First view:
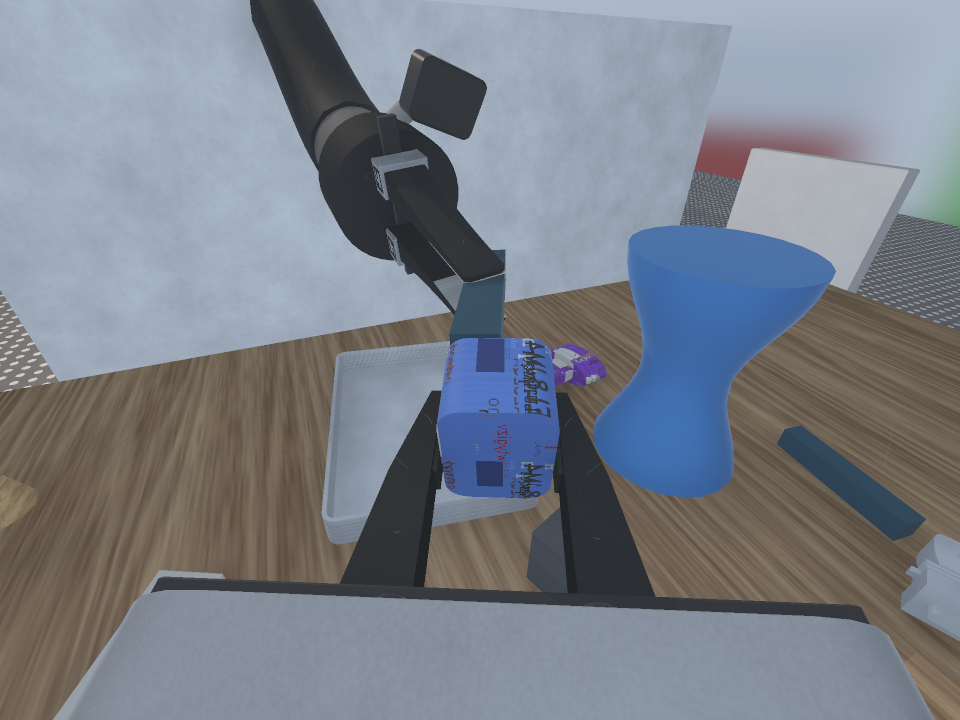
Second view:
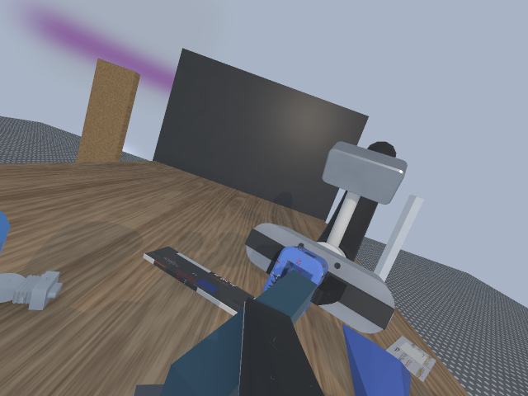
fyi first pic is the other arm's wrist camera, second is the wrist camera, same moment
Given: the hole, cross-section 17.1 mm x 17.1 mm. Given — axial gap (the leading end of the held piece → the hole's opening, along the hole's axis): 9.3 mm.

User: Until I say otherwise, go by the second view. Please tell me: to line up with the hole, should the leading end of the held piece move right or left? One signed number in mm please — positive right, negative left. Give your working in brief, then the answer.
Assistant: Tip at x=299, y=288, hole at x=293, y=280
Gap along the axis ≈ 9.3 mm
Pushed straight in, it lands at x=303, y=285
Its miss has a component of 9.6 px right
Scale that way ≈ 1.63 px/mm
Offset = 9.6 / 1.63 = 5.9 mm
=> -5.9

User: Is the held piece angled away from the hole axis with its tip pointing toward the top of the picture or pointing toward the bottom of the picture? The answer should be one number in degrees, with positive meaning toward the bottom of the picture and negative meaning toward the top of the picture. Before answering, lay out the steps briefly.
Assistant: Tip at x=299, y=288
50 mm back along its center line: x=254, y=336
If it were straight, that would be at x=267, y=311
The difference has a component of 27.6 px toward the bottom of the picture
At about 2.92 px/mm, that's 27.6 / 2.92 = 9.5 mm
Its back end leans asin(9.5 / 50) = 11° that way, so its tip points toward the top of the picture
=> -11

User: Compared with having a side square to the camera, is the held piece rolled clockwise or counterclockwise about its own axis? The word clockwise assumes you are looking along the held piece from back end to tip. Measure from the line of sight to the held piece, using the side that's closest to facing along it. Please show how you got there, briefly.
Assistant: Across its tip, its midline runs from x=287, y=280 to x=311, y=296
Square to the camera, that would run from x=289, y=277 to x=309, y=299
So it's rolled about 16° counterclockwise
=> Counterclockwise

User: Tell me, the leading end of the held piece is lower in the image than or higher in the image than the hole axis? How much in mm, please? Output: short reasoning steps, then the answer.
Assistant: Tip at x=299, y=288, hole at x=293, y=280
Gap along the axis ≈ 9.3 mm
Pushed straight in, it lands at x=303, y=285
Its miss has a component of 4.9 px toward the bottom of the picture
Scale that way ≈ 1.75 px/mm
Offset = 4.9 / 1.75 = 2.8 mm
=> Lower, 2.8 mm

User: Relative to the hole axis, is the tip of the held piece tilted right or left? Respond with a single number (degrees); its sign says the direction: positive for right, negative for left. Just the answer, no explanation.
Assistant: 7
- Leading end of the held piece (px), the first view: x=475, y=355
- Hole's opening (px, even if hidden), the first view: x=496, y=378
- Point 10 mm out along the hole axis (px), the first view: x=496, y=355
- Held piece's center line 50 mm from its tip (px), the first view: x=485, y=293
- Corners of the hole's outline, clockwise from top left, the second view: x=287, y=260, x=312, y=275, x=299, y=301, x=275, y=285
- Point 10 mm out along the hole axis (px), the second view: x=288, y=282
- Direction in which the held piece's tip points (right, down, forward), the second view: [0.47, -0.02, 0.88]
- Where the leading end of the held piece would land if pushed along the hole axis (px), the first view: x=473, y=377
